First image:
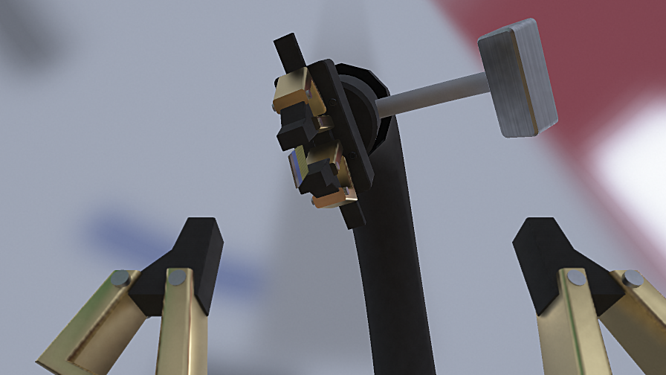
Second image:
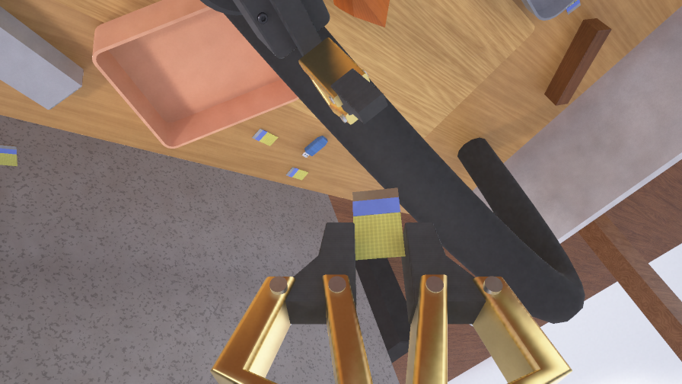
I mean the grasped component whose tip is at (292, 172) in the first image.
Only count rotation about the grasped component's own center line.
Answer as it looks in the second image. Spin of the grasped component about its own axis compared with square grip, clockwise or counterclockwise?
counterclockwise
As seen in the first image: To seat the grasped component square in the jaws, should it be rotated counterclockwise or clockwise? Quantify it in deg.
counterclockwise, 9°
